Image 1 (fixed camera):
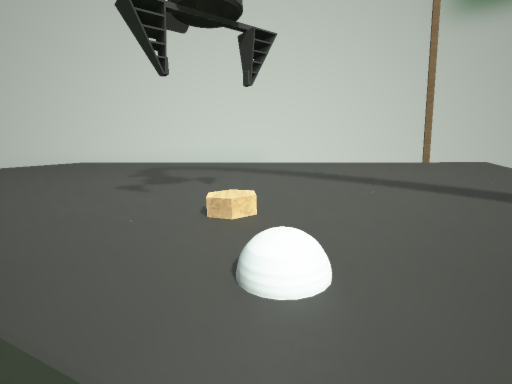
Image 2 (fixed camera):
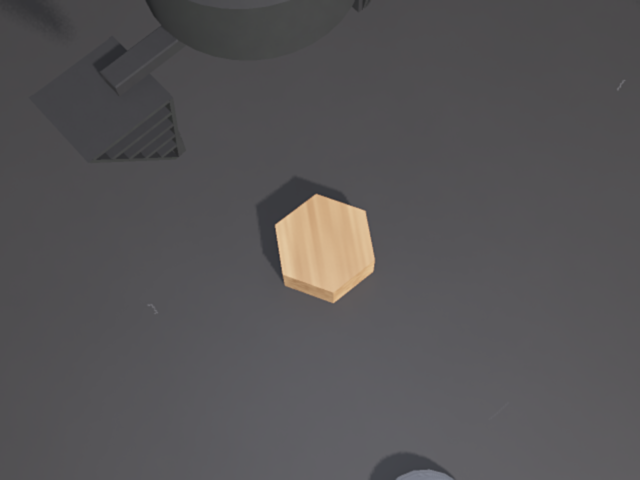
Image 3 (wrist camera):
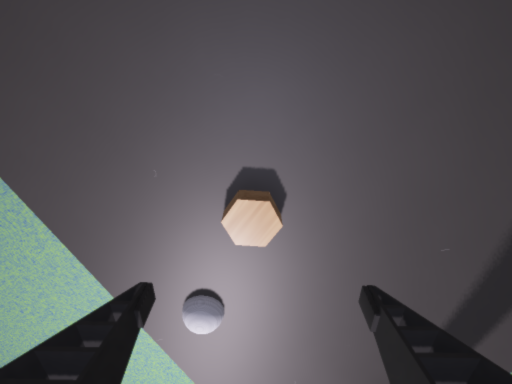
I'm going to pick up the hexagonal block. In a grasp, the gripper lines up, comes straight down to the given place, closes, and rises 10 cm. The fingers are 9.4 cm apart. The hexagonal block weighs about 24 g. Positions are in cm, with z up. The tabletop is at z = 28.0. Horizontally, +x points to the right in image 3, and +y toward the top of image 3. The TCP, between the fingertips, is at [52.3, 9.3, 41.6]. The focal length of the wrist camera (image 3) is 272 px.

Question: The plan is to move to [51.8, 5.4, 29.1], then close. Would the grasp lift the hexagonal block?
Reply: Yes

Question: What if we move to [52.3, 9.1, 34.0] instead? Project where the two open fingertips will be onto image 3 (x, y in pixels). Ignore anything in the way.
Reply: [192, 211] and [323, 212]

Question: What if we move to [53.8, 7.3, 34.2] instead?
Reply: [213, 232] and [341, 234]

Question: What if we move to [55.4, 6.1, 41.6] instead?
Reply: [223, 337] and [408, 340]

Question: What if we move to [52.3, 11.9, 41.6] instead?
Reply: [144, 243] and [370, 246]
